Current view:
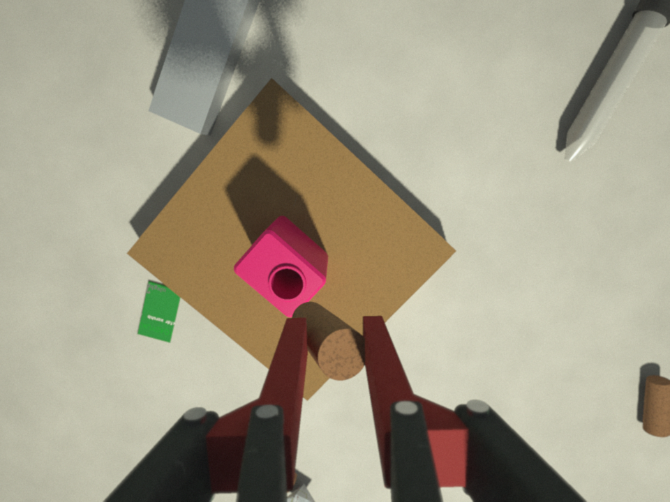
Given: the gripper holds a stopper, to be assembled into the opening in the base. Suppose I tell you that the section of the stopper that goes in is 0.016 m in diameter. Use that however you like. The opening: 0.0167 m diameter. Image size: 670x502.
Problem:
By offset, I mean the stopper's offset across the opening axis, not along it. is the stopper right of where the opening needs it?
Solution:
yes
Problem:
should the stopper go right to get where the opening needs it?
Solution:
no
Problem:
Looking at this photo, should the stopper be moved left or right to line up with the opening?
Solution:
It should be moved left.
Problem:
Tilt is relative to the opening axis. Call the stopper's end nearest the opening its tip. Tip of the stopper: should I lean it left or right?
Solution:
Right.
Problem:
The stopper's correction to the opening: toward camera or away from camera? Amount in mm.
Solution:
Away from camera, 4.6 mm.
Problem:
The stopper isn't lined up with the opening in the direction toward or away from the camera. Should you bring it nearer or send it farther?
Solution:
Farther
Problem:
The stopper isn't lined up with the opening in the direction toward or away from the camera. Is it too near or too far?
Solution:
Too near
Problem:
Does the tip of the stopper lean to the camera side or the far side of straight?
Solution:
It leans to the far side, by 10°.
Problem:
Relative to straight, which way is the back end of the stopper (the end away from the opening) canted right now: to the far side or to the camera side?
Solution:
Camera side
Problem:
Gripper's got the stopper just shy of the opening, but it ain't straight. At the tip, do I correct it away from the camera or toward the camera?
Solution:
Toward
